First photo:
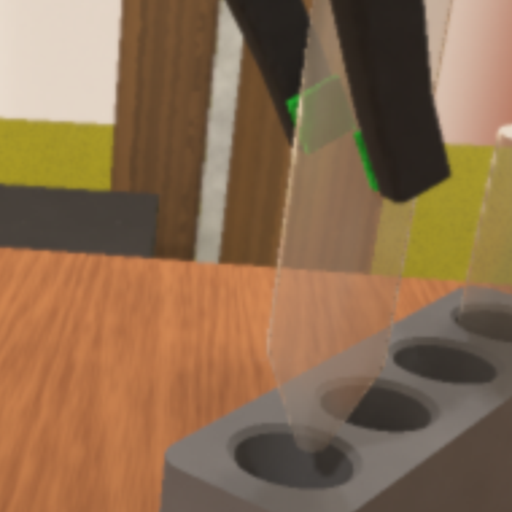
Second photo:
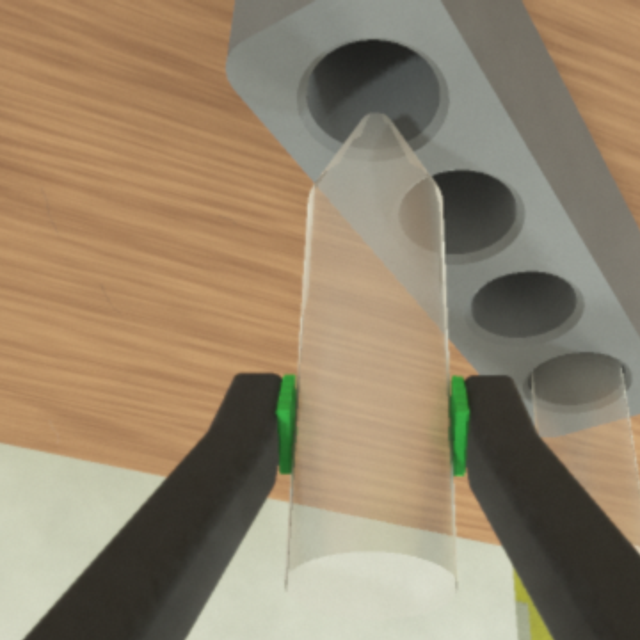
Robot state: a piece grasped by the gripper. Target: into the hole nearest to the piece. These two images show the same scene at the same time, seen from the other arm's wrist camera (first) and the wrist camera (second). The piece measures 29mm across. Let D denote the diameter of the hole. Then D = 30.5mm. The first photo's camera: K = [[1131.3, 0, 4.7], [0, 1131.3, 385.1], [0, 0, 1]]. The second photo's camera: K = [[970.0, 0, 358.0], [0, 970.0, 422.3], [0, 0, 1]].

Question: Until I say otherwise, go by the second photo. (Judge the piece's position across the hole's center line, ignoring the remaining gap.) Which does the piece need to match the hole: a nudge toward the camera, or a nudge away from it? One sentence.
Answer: It needs a nudge toward the camera.

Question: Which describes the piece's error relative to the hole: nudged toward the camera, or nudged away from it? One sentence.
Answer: It's nudged away from the camera.

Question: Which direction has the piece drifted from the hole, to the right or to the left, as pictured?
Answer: It has drifted to the right.

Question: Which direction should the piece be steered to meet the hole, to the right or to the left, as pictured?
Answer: It should be steered to the left.

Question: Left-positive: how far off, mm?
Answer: -0.8 mm
